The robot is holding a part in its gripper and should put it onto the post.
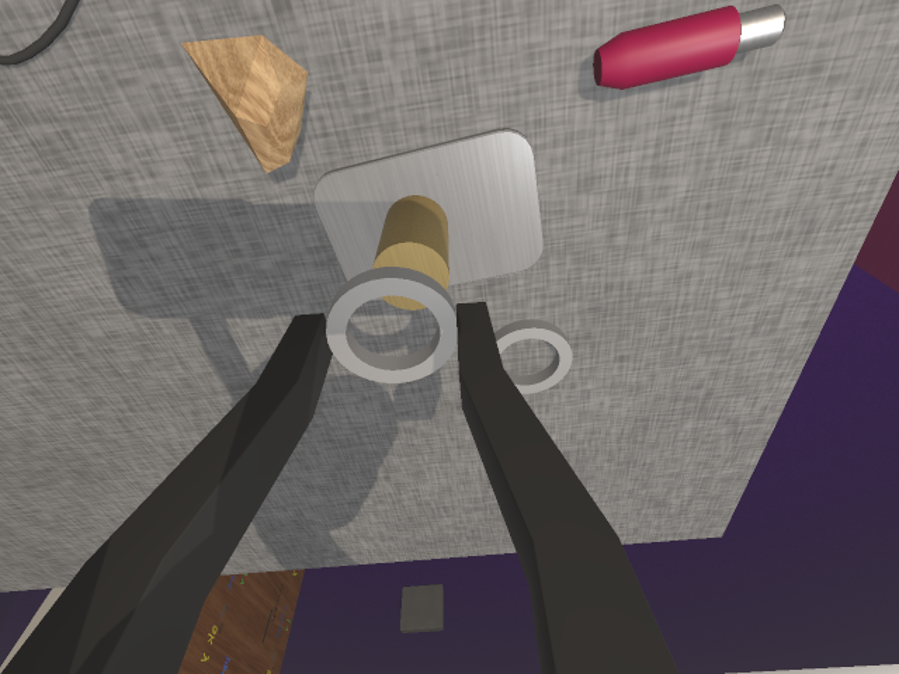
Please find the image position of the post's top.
[410, 278]
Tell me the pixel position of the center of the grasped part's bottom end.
[393, 322]
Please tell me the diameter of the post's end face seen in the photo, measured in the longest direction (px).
78 px
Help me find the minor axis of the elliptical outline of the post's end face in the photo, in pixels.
67 px
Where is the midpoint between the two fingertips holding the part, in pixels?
[393, 327]
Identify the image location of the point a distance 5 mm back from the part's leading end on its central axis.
[393, 331]
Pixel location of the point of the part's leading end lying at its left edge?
[329, 316]
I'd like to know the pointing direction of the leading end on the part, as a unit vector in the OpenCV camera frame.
[-0.09, -0.61, 0.79]
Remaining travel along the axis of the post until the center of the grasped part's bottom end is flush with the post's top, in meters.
0.0035 m
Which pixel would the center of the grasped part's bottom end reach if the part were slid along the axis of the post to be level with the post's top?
[394, 316]
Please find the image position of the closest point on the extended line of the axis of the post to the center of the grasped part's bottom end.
[409, 283]
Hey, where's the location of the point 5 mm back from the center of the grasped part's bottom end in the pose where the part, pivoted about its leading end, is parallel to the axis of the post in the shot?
[392, 331]
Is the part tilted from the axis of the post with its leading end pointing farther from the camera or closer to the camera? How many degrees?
farther, 1°
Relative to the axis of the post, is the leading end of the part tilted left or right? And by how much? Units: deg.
left, 4°
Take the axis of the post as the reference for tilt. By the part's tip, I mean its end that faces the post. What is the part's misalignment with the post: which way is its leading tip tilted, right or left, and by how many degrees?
Left, 4 degrees
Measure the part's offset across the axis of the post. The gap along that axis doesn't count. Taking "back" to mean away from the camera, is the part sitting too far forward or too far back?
too far back
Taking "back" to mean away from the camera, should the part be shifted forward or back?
forward
